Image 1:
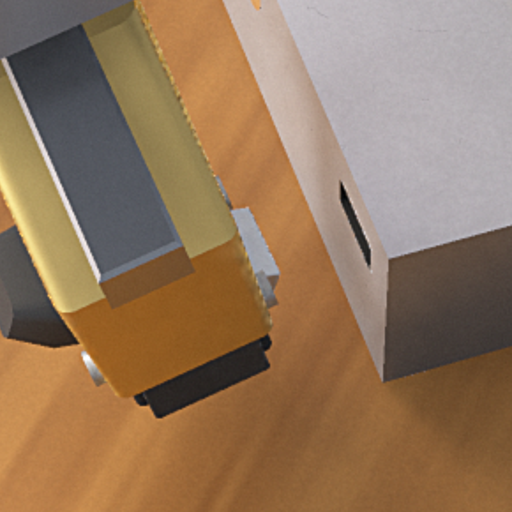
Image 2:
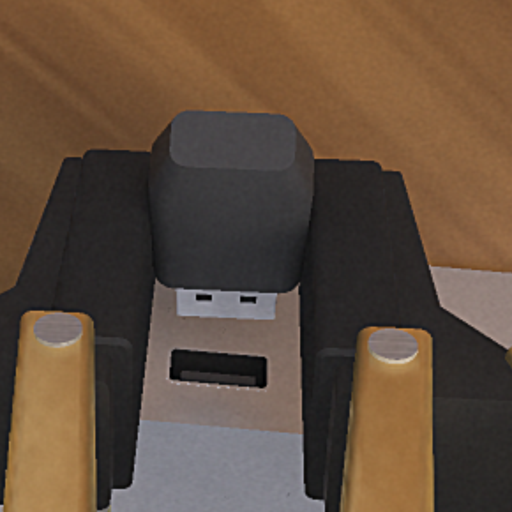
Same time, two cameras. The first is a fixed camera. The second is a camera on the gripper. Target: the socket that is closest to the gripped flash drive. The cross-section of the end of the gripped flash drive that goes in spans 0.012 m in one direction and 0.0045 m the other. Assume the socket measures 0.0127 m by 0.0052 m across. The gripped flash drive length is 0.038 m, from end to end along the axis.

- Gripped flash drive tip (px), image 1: (261, 250)
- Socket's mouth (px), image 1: (355, 224)
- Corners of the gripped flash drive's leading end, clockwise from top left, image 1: (249, 206), (281, 273), (273, 294), (242, 227)
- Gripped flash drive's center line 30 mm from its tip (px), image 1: (53, 281)
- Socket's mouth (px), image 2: (218, 368)
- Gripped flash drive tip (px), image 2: (226, 301)
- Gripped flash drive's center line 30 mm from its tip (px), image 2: (231, 180)
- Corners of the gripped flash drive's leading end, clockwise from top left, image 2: (178, 283), (275, 287), (274, 320), (176, 316)
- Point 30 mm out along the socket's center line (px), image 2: (238, 208)
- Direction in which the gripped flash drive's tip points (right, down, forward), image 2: [0.02, 0.52, 0.86]
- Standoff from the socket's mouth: 13.5 mm
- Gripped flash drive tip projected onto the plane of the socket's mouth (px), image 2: (217, 369)
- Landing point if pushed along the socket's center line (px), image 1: (355, 224)

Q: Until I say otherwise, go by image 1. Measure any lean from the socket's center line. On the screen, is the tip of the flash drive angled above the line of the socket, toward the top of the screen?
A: No

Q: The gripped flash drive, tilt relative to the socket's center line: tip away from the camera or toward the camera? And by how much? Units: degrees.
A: Away, 14°

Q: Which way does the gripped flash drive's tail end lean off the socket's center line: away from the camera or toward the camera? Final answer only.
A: Toward

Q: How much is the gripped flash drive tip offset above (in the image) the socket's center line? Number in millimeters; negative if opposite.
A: 0.0

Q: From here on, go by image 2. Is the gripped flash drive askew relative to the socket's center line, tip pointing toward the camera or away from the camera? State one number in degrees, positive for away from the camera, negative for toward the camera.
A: +15

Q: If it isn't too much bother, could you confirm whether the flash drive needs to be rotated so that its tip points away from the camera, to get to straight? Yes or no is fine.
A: No
